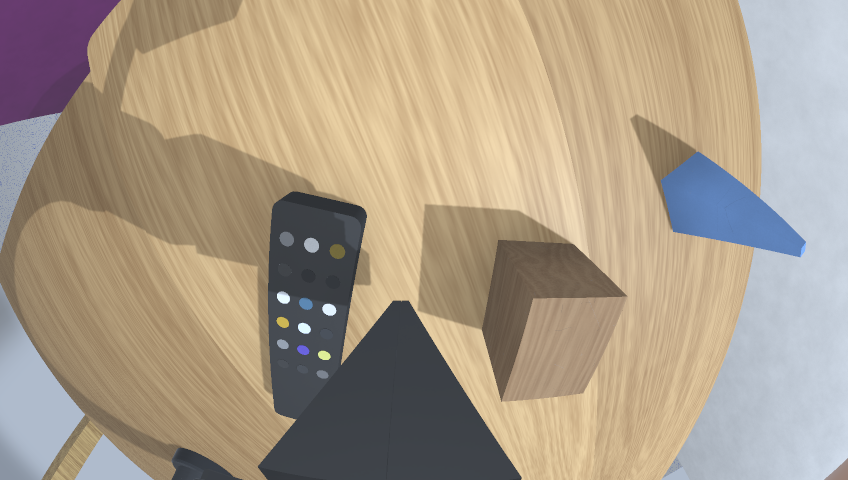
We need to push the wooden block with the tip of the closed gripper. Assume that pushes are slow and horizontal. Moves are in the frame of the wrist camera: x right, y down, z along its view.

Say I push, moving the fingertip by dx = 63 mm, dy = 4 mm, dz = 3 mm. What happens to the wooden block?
It slides along with almost no turn.

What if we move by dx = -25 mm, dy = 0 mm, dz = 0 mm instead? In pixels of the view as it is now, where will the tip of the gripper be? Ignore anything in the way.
(345, 313)
